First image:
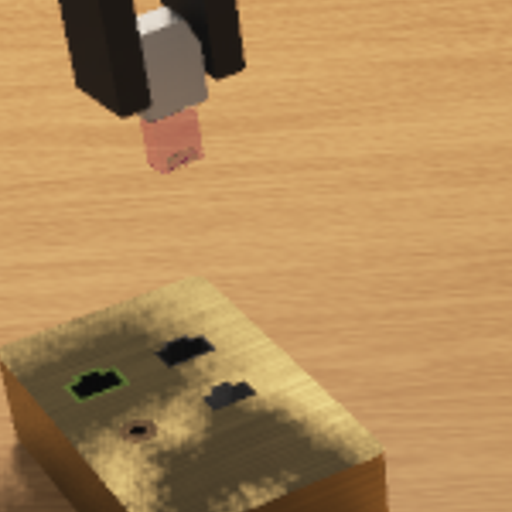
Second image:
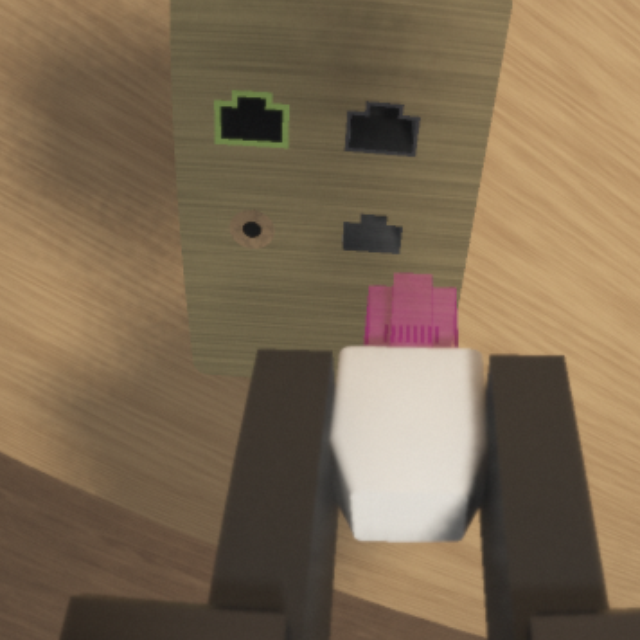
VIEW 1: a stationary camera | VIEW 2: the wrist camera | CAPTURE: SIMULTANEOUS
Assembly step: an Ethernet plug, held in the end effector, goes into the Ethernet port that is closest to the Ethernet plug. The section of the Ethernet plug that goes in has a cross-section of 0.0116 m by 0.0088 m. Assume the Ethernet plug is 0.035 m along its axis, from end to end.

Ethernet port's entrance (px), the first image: (185, 351)
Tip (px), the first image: (176, 161)
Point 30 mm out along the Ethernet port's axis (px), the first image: (169, 247)
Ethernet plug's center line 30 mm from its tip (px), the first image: (155, 41)
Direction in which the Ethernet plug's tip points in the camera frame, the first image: [0.09, 0.73, 0.68]
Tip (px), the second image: (412, 304)
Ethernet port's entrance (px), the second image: (382, 133)
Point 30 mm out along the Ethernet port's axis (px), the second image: (376, 222)
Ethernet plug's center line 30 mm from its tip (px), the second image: (409, 480)
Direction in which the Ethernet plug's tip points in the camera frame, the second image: [-0.06, -0.64, 0.76]
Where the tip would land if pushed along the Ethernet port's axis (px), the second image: (411, 132)
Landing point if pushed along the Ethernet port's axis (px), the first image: (203, 342)
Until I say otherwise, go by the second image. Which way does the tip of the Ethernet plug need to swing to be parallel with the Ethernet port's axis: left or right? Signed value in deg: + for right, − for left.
-1
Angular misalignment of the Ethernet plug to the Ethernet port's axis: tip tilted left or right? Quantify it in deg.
Right, 1°
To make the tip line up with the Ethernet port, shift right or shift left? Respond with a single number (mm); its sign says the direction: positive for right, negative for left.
-5.5
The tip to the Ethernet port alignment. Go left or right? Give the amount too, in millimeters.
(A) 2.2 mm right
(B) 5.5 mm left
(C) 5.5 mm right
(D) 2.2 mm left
B
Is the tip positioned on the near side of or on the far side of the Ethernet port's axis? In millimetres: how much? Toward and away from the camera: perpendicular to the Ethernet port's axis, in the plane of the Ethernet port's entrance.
Near side, 0.5 mm
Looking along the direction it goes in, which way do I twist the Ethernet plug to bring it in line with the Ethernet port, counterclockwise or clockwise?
Twist it 5° clockwise.
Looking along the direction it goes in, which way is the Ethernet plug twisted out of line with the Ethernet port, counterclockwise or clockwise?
It's twisted 5° counterclockwise out of line.
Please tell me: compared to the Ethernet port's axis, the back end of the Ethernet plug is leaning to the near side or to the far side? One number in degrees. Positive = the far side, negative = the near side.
0
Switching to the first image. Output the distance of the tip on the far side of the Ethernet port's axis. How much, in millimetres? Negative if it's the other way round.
+2.9
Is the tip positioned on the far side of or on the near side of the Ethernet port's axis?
Far side
